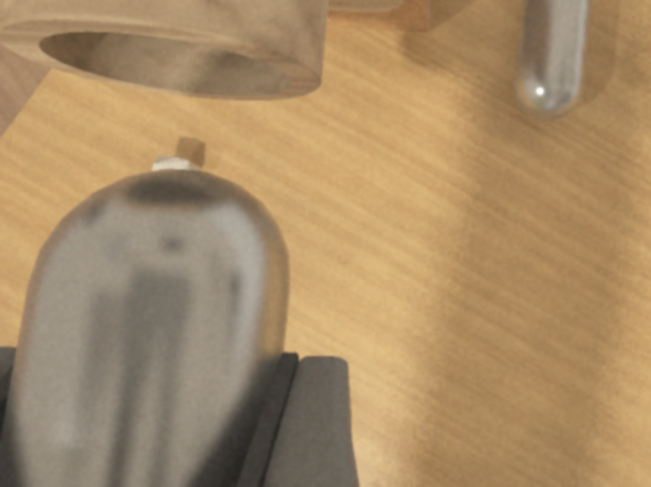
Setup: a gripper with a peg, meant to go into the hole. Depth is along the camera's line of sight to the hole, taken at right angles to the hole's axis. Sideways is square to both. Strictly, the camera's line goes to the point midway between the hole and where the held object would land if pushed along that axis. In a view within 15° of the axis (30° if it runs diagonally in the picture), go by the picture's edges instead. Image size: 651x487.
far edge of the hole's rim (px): (176, 90)
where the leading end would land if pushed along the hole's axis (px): (199, 69)
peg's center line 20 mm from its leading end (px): (164, 340)

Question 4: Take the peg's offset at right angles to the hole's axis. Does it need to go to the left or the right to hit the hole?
left
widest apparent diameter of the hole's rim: 256 px
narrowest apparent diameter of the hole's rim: 51 px
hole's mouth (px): (177, 70)

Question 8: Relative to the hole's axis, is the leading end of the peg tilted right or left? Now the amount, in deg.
0 degrees
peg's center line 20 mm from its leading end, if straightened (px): (166, 340)
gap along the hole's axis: 13.0 mm

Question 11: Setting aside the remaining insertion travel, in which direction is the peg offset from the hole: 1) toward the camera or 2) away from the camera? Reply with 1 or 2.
1
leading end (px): (186, 171)
